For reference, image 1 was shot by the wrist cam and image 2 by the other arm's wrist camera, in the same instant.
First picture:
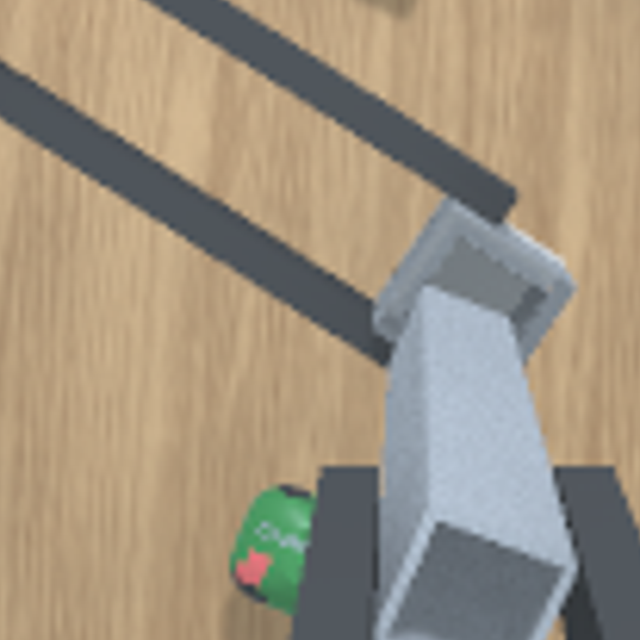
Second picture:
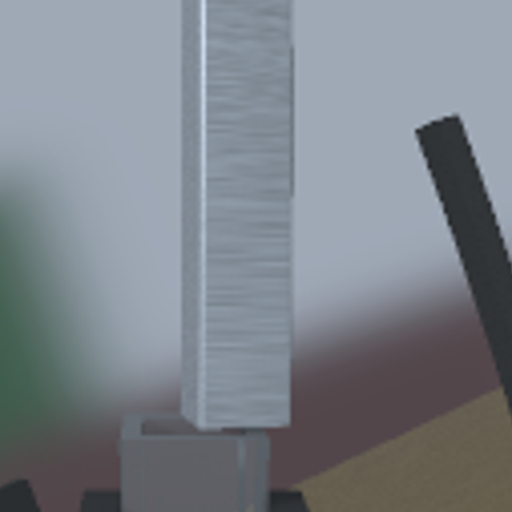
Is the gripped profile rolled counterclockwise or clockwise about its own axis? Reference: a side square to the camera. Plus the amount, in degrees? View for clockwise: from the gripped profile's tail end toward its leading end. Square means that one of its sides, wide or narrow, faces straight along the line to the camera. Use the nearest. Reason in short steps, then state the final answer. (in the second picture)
Across its leading end, its midline runs from (188,420) to (277,418)
Square to the camera, that would run from (187,418) to (279,420)
So it's rolled about 15° counterclockwise
Final answer: counterclockwise, 15°
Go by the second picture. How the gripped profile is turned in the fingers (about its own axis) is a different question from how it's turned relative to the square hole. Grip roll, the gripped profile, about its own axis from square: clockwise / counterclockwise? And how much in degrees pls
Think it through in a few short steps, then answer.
Across its leading end, its midline runs from (188,420) to (277,418)
Square in the fingers, that would run from (196,423) to (269,415)
So it's rolled about 22° clockwise
Final answer: clockwise, 22°
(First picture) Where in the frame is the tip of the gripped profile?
(449,345)
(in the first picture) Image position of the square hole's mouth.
(474,309)
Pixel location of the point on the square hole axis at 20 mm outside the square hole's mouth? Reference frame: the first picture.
(478,336)
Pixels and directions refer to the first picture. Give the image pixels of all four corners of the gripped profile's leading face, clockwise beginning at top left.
(422,283), (512,319), (475,406), (386,371)
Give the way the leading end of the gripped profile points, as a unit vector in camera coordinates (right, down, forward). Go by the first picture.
[0.01, -0.24, 0.97]
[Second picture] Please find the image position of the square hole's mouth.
(192,426)
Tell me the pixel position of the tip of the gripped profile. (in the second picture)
(233,419)
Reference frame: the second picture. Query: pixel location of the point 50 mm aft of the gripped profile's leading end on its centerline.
(235,110)
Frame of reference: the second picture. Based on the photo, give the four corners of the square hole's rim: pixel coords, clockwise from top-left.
(142,417), (239,417), (247,435), (141,435)
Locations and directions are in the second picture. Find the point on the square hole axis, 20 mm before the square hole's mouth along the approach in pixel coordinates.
(193,303)
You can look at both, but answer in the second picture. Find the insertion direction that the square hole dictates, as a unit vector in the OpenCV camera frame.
[0.00, 0.98, 0.21]
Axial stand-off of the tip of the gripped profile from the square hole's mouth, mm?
1.2 mm
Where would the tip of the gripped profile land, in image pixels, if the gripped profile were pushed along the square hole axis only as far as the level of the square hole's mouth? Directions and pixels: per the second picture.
(233,426)
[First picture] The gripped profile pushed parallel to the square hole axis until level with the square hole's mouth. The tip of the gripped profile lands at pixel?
(449,344)
